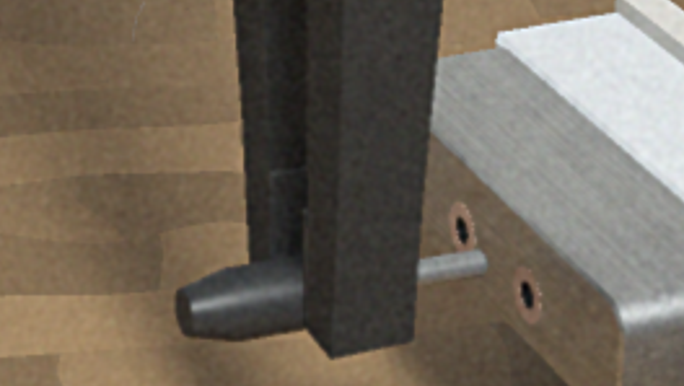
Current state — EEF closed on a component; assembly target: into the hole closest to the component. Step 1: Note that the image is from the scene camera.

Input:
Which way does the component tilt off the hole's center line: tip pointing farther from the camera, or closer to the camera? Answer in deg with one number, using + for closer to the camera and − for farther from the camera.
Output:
-3
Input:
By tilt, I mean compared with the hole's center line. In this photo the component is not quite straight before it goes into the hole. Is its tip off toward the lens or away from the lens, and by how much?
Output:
Away from the lens, 3°
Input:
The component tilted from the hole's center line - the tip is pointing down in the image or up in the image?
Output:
down
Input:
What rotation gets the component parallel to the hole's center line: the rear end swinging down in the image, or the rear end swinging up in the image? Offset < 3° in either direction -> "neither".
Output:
neither
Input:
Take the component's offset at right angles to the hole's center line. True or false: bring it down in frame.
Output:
True
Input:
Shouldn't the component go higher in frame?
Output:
No
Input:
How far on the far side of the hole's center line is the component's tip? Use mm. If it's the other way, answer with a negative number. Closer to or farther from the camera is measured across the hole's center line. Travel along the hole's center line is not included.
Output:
-1.1
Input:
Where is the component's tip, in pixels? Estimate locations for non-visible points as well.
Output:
[483, 262]
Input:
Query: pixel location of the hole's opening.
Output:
[527, 295]
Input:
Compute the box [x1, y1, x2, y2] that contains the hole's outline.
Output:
[520, 280, 534, 309]
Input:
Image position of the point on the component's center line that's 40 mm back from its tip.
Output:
[230, 305]
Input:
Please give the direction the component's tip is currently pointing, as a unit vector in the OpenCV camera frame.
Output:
[0.87, -0.18, 0.47]
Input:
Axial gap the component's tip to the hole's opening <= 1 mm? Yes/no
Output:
no
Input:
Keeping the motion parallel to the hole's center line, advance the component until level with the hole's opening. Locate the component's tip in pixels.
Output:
[521, 254]
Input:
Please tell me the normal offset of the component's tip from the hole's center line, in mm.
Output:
6.1 mm
